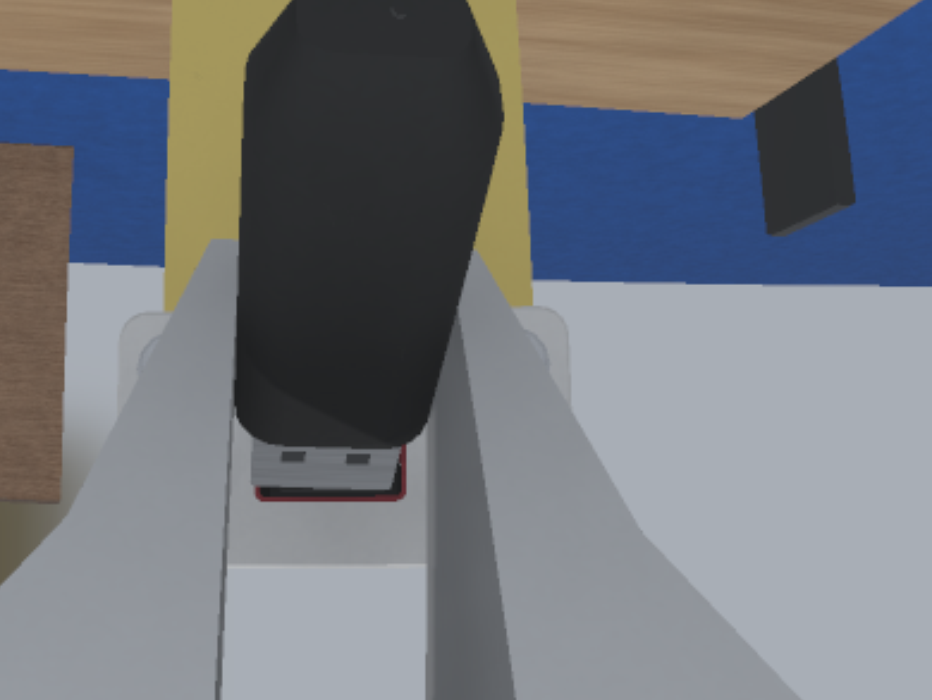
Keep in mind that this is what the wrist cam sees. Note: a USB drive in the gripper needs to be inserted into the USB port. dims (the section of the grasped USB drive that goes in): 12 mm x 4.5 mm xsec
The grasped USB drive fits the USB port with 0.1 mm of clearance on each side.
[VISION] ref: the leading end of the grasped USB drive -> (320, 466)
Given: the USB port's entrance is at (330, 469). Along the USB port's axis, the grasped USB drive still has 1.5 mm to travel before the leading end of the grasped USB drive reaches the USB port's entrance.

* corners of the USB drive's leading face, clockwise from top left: (251, 441), (389, 445), (390, 491), (250, 486)
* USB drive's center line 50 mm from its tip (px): (381, 37)
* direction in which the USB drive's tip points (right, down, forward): [-0.04, 0.68, 0.74]
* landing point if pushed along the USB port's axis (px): (321, 467)
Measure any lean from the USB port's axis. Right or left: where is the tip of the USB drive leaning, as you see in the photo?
left
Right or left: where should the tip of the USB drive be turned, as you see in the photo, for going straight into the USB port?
right
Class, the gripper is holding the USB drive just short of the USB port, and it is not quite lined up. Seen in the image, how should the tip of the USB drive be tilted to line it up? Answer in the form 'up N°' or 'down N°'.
up 25°
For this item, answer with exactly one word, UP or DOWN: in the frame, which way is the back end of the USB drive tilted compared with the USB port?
UP
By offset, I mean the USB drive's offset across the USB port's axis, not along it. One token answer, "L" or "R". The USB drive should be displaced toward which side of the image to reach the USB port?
R
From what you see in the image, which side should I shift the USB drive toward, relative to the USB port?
The right
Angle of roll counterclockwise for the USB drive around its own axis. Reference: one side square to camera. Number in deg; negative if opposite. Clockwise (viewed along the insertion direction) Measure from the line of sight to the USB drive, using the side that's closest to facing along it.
+7
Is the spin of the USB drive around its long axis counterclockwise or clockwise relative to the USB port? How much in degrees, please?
clockwise, 1 degree
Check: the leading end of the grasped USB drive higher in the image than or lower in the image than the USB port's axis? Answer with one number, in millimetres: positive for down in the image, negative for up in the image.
-0.2
